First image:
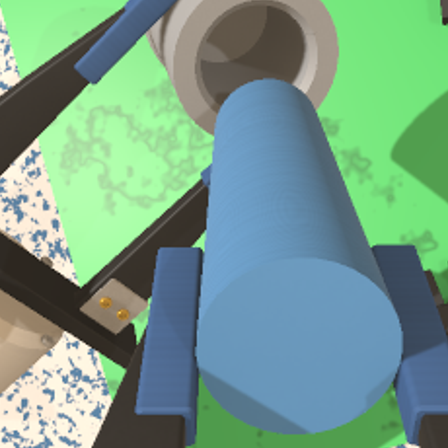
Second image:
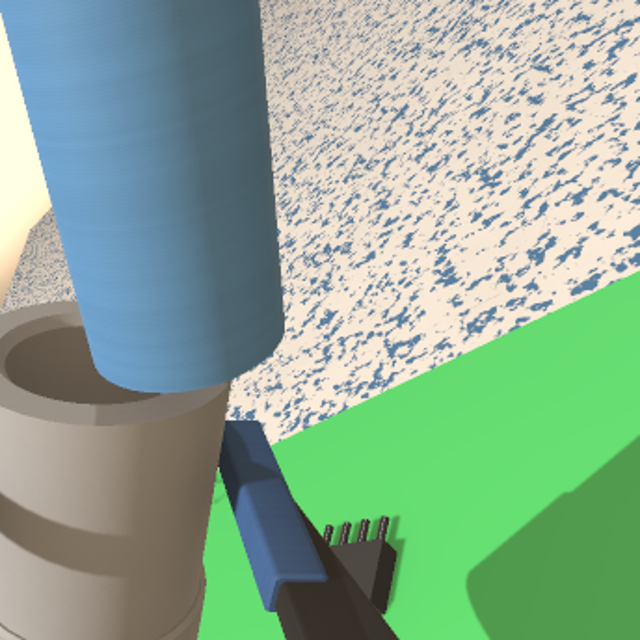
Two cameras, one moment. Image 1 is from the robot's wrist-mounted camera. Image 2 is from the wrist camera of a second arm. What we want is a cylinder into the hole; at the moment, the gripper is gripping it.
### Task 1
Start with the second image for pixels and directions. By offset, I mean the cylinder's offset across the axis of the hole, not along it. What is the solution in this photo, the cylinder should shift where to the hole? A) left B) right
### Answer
A
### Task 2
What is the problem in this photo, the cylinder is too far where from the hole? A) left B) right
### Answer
B
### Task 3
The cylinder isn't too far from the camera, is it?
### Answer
No, it isn't.
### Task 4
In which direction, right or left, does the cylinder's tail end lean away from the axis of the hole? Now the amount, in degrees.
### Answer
Left, 14.5°
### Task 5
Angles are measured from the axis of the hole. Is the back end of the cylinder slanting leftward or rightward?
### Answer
It slants leftward.
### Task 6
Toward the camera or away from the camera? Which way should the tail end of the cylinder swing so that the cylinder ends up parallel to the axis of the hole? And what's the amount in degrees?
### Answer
Away, 5.7°
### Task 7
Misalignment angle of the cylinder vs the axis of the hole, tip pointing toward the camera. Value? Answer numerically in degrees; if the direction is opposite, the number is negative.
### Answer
-5.7
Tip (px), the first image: (267, 132)
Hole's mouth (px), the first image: (257, 64)
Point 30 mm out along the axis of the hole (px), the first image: (288, 107)
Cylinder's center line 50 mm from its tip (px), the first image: (276, 194)
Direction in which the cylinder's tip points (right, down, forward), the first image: [0.02, -0.45, 0.89]
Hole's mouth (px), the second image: (94, 353)
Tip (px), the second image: (185, 336)
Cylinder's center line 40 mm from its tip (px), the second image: (134, 45)
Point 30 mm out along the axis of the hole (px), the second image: (102, 164)
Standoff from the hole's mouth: 7.6 mm
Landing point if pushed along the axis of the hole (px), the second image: (180, 381)
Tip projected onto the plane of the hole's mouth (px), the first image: (260, 121)
